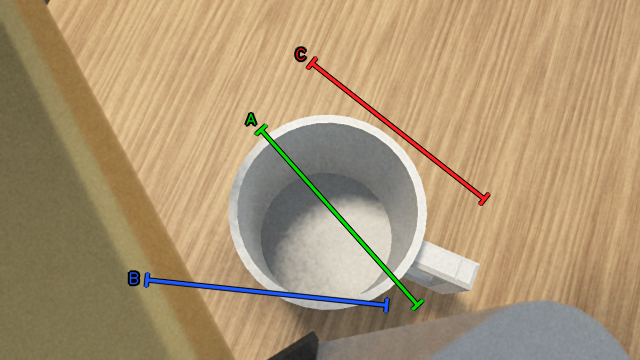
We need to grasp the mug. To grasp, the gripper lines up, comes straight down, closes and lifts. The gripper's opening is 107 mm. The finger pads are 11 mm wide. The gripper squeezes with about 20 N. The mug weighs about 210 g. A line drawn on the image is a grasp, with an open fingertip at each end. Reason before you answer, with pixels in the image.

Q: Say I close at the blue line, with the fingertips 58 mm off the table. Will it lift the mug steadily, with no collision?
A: Open fingertips: [146, 279] and [386, 305]
Way in: clear.
The fingers overlap it by 27 mm from their tips.
They meet a corner or a slope.
That's too steep for friction to hold.
Answer: No
